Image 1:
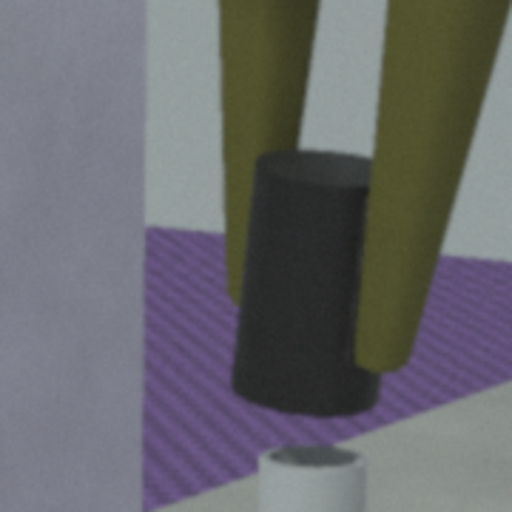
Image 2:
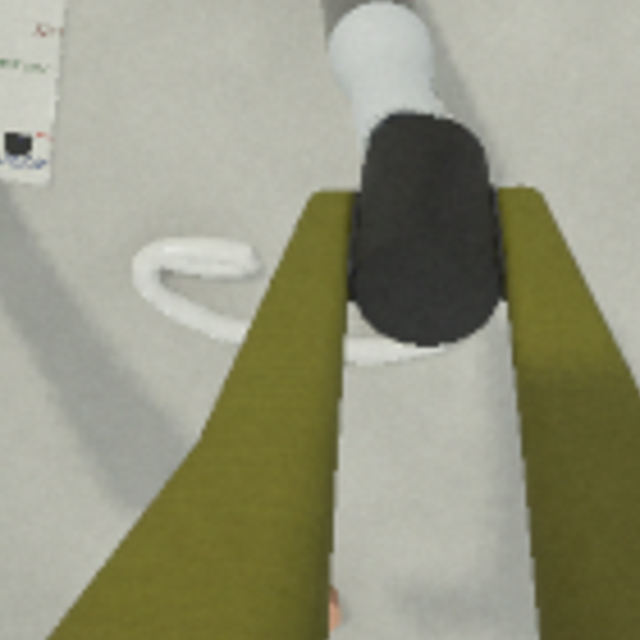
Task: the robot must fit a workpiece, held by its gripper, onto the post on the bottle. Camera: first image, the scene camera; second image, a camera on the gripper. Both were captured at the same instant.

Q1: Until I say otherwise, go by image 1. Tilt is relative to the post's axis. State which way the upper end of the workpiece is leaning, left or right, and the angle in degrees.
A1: Right, 5 degrees

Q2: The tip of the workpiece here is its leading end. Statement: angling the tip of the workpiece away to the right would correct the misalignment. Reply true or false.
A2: true

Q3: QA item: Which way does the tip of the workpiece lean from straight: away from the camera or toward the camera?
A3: The tip leans 6° away from the camera.

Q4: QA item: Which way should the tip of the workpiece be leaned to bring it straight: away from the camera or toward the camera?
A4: The tip should be leaned 6° toward the camera.

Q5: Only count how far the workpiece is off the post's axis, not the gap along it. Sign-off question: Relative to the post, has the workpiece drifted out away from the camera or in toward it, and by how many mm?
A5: Out away from the camera, 1.8 mm

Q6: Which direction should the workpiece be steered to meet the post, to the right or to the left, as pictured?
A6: It should be steered to the right.
